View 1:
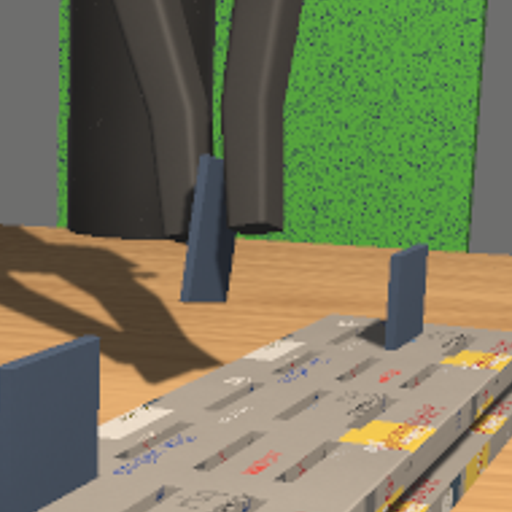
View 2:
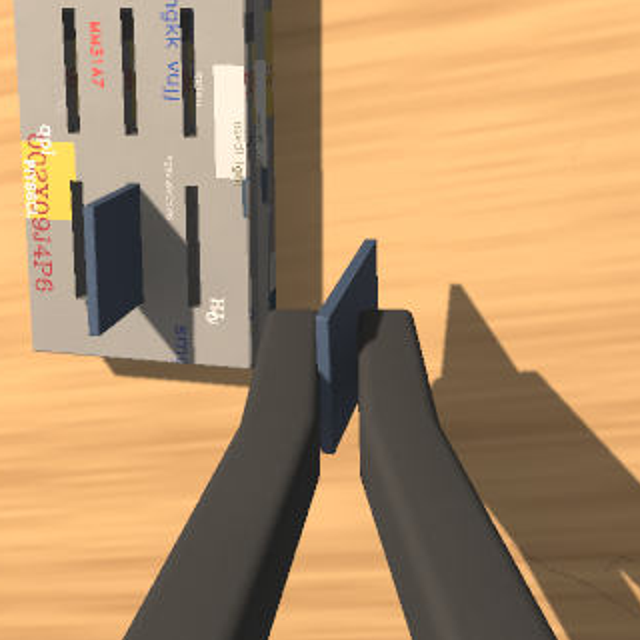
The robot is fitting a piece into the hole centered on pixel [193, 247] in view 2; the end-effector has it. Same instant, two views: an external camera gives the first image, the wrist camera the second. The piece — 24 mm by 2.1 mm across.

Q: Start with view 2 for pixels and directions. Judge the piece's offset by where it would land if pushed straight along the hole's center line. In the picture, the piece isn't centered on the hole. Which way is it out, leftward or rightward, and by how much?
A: Rightward, 36.1 mm
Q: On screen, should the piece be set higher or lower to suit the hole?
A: higher
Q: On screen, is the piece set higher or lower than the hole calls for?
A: lower
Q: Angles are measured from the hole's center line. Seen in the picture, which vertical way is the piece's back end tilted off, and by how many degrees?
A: Down, 7°
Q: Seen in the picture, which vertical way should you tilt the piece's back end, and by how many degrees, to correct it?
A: Up, 7°
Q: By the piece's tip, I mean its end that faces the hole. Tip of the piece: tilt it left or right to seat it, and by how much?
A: Left by 4°
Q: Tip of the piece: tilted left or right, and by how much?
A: Right by 4°
